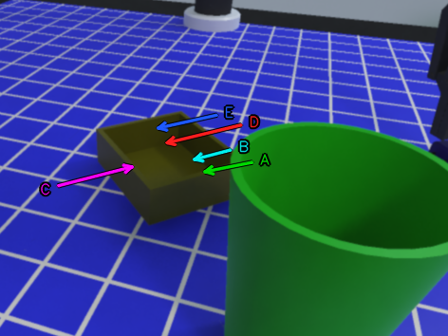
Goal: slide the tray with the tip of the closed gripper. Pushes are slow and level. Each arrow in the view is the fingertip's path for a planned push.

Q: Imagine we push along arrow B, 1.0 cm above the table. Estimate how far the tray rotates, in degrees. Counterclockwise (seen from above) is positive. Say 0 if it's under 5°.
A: 0
